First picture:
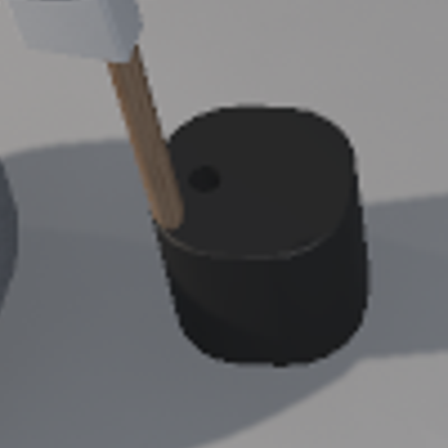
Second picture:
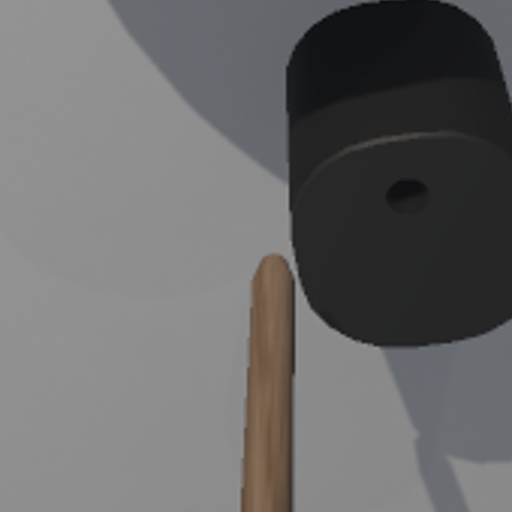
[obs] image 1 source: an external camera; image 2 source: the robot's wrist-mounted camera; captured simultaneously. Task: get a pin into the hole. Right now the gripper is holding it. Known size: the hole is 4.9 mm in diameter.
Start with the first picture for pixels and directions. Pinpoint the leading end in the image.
(171, 221)
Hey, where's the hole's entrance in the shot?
(205, 179)
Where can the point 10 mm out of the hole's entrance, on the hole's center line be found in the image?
(196, 136)
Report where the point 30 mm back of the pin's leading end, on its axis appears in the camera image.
(132, 88)
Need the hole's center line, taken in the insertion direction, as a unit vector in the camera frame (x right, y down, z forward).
[0.06, 0.58, 0.81]
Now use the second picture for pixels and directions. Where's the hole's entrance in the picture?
(407, 196)
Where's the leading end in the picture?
(274, 265)
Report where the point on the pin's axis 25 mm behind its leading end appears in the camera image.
(268, 456)
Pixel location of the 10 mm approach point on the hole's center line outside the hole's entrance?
(417, 258)
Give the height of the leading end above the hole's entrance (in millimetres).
9.7 mm
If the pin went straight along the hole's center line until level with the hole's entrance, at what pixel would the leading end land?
(273, 204)
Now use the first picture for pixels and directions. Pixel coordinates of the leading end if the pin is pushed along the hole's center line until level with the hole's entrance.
(180, 261)
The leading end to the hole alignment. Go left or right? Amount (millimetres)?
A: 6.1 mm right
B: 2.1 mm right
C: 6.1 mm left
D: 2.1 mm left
A
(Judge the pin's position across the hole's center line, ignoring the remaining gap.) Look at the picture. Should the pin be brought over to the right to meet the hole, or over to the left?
right
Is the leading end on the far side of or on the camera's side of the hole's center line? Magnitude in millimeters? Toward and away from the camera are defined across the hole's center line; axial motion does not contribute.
Camera's side, 13.8 mm
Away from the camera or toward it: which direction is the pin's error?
Toward the camera.
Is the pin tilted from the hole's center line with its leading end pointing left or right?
Right
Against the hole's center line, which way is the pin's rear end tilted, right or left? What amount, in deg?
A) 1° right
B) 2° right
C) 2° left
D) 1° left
C
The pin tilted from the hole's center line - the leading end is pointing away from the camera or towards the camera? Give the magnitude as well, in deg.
Away, 1°
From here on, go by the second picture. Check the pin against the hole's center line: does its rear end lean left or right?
Left
